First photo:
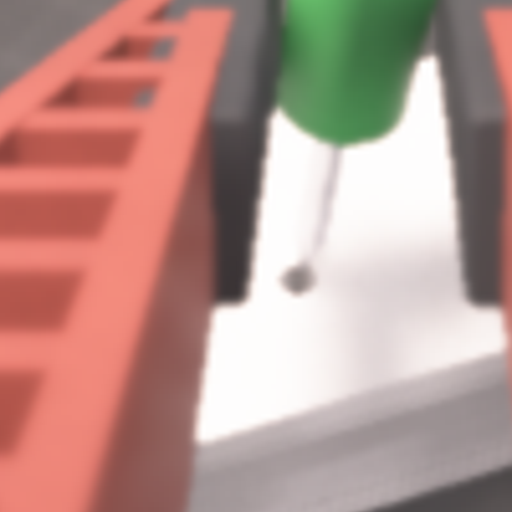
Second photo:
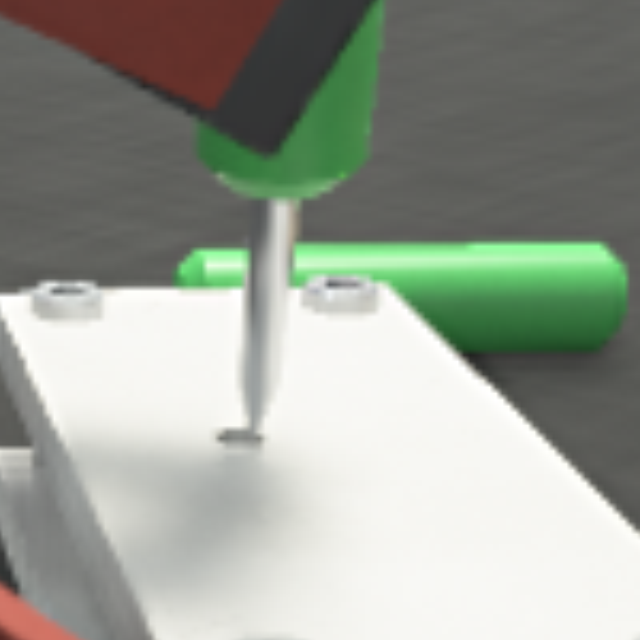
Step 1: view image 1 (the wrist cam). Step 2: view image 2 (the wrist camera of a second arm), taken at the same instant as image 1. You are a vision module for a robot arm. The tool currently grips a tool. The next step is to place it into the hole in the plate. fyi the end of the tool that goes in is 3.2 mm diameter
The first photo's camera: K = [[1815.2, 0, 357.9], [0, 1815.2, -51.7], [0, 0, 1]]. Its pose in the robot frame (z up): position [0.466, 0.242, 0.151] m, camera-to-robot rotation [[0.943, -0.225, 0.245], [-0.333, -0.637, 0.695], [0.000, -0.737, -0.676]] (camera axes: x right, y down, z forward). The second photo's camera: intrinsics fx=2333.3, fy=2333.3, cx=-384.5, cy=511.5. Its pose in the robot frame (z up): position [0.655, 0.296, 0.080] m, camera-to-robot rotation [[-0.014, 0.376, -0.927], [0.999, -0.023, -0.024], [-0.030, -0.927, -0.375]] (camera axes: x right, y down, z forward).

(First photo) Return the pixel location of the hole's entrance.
(297, 279)

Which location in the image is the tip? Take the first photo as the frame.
(302, 269)

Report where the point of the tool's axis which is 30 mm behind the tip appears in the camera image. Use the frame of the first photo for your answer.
(355, 29)

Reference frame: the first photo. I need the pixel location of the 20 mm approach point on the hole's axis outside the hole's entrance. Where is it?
(292, 129)

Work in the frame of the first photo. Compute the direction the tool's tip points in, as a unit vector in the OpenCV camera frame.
[-0.16, 0.75, 0.65]

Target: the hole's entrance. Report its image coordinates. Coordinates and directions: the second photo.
(239, 437)

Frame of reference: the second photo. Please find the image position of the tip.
(253, 438)

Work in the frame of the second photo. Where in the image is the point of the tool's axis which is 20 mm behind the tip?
(276, 183)

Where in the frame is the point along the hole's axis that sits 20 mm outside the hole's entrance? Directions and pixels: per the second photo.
(259, 169)

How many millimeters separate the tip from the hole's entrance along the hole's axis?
0.2 mm

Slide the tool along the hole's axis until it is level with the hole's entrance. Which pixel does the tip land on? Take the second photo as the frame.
(253, 440)

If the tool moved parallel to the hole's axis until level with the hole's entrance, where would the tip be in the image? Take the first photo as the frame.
(302, 270)

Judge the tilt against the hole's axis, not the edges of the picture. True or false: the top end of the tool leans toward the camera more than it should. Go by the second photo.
True

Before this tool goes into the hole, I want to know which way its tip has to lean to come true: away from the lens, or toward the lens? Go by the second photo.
Toward the lens

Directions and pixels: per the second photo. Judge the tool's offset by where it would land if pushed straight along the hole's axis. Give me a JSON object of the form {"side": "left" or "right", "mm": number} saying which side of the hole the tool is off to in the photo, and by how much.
{"side": "right", "mm": 1.0}

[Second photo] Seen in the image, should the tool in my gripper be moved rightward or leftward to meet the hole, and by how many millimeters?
Leftward, 1.0 mm

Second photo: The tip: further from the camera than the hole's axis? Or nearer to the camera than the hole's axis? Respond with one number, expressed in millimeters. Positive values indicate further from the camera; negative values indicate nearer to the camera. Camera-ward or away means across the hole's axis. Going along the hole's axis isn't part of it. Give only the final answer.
-0.5
